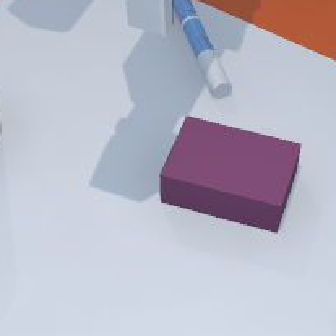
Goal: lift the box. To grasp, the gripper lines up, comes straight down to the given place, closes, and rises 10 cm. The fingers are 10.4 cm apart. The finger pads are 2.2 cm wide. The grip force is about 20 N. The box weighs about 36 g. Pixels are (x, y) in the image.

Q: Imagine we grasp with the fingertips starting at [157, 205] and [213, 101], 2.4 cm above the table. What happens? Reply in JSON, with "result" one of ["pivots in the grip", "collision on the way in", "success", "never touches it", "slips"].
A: {"result": "success"}
